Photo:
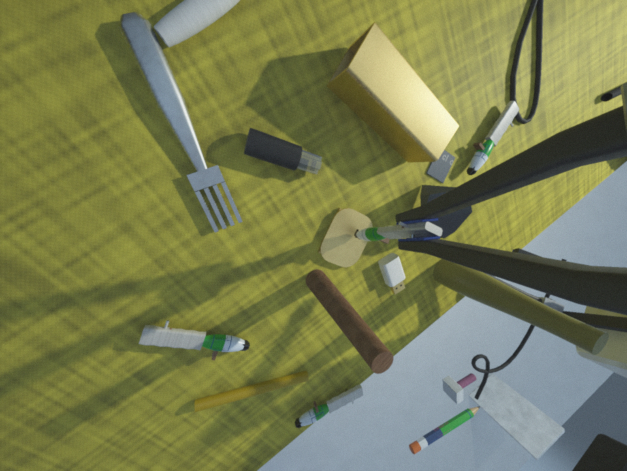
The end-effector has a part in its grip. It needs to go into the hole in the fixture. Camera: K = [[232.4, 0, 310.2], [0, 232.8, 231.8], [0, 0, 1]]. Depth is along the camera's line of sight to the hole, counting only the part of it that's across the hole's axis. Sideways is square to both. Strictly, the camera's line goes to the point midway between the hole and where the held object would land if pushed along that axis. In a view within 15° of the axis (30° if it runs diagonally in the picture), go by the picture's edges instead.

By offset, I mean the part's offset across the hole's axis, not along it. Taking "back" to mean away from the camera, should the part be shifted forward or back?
back
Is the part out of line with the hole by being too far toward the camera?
Yes
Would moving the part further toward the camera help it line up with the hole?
No
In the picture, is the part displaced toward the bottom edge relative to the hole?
Yes
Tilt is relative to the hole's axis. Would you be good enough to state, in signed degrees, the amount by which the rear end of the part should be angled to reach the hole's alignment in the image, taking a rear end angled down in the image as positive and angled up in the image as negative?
+17°
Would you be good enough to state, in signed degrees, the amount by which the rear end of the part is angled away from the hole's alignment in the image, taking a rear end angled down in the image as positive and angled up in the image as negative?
-17°
